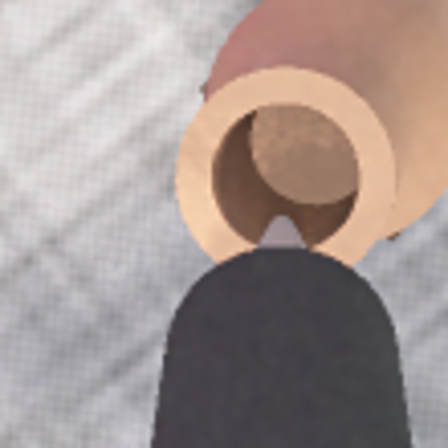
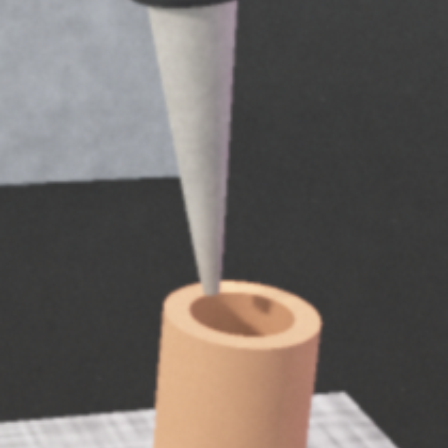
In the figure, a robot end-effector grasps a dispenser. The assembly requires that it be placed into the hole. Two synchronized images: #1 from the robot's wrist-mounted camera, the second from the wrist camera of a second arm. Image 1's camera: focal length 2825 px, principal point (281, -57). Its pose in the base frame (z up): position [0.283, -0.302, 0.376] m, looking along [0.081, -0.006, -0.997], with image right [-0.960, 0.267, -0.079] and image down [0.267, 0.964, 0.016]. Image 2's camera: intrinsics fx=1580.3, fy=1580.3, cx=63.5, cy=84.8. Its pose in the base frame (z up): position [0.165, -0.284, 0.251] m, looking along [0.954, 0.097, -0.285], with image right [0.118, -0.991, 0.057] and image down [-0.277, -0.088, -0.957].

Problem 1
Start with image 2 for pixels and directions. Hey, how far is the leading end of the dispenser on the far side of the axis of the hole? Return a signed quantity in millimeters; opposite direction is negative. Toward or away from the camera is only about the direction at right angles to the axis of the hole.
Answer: 0.9

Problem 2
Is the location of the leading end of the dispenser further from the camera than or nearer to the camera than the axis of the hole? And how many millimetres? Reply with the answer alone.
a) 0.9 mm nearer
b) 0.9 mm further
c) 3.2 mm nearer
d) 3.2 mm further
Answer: b

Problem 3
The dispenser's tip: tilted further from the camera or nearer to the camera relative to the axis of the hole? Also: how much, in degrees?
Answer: Further, 3°

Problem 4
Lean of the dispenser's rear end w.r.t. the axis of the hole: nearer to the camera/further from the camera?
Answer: Nearer

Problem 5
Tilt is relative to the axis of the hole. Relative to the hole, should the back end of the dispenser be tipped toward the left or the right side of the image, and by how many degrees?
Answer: Toward the right side, 8 degrees

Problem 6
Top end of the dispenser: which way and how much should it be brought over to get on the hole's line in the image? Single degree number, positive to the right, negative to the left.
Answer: 8°

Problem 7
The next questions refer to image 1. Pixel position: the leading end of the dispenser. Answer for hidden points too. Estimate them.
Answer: (281, 227)

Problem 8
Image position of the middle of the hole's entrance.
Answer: (285, 177)

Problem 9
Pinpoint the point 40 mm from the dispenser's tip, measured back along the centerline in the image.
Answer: (281, 414)

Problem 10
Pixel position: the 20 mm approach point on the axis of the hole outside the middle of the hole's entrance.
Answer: (259, 211)

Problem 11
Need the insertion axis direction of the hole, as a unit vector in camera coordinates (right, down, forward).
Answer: [0.08, -0.02, 1.00]

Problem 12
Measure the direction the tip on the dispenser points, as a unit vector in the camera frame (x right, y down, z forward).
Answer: [0.00, -0.14, 0.99]

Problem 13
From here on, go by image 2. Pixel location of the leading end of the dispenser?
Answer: (211, 291)

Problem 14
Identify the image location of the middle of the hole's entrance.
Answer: (241, 313)

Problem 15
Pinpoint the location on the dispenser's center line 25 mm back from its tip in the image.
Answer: (194, 36)

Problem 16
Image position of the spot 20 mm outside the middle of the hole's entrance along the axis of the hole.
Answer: (261, 109)

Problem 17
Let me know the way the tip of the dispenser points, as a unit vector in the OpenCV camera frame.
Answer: [0.09, 0.95, 0.31]

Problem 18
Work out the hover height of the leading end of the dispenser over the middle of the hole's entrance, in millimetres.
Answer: 1.5 mm

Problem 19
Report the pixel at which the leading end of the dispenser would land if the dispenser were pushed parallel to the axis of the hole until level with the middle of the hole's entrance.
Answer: (210, 306)

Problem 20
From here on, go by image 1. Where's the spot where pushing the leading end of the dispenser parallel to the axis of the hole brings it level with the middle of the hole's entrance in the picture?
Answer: (283, 225)
